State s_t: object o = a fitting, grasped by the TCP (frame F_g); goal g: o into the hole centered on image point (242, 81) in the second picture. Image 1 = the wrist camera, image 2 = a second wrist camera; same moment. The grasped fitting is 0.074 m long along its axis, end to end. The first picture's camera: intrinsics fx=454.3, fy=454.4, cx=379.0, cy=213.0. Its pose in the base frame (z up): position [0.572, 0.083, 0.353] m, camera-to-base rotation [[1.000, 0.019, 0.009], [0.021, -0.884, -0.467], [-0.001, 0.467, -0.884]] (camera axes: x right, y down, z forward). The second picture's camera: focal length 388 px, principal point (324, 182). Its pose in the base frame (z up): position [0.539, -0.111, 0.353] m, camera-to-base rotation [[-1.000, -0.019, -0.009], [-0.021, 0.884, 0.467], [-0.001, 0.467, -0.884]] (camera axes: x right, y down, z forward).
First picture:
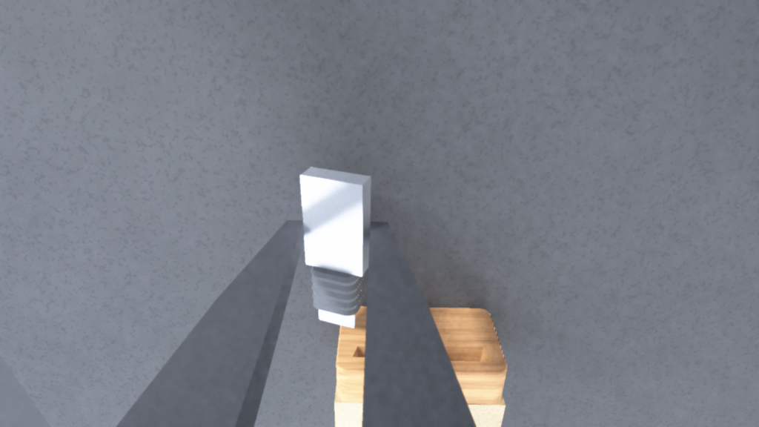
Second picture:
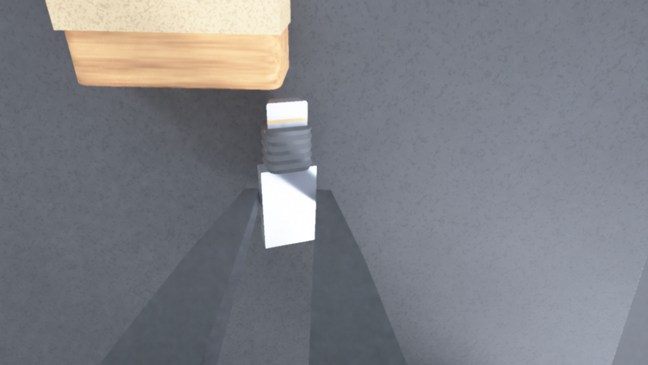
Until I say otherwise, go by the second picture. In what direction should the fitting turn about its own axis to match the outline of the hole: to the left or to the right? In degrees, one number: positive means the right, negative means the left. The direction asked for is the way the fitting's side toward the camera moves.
-19

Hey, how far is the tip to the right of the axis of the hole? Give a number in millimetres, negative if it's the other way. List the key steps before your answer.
Tip at (285, 100), hole at (242, 81)
Gap along the axis ≈ 10.1 mm
Pushed straight in, it lands at (284, 77)
Its miss has a component of 42.3 px to the right
Scale that way ≈ 2.43 px/mm
Offset = 42.3 / 2.43 = 17.4 mm
=> +17.4

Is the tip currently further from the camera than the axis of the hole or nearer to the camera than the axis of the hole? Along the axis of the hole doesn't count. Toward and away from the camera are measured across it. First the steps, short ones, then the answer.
The second picture: tip at (285, 100), hole at (242, 81)
The first picture: tip at (339, 319), hole at (372, 351)
Let g be the gap along the axis, d the offset away from the second picture's camera, and s the offset to the right in the second picture
s ≈ 17.4 mm
In the second picture it looks 8.3 mm out along the axis: 0.97 g - 0.23 d + 0.01 s = 8.3
In the first picture it looks 14.4 mm out along the axis: 0.71 g + 0.7 d + 0.11 s = 14.4
Solving: g = 10.2 mm, d = 7.5 mm
=> Further
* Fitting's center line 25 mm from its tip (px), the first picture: (338, 276)
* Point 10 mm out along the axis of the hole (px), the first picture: (372, 335)
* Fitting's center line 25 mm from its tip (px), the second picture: (286, 152)
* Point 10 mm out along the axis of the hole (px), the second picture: (244, 106)
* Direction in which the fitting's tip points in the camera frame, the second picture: [0.02, -0.88, -0.47]
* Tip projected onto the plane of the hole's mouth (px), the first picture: (339, 335)

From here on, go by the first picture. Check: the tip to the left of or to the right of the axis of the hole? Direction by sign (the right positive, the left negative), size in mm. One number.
-15.5

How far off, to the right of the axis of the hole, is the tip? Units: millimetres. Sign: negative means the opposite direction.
-15.5
